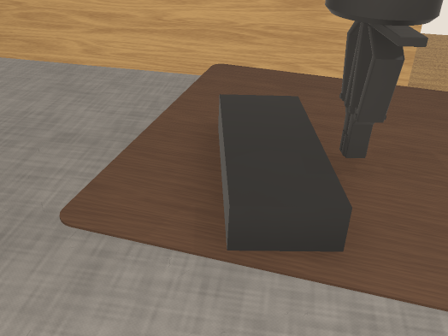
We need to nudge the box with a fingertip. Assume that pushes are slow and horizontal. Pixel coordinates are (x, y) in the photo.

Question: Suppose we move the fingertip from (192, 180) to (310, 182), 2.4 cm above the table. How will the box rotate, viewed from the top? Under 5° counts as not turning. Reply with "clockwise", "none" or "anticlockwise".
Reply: anticlockwise
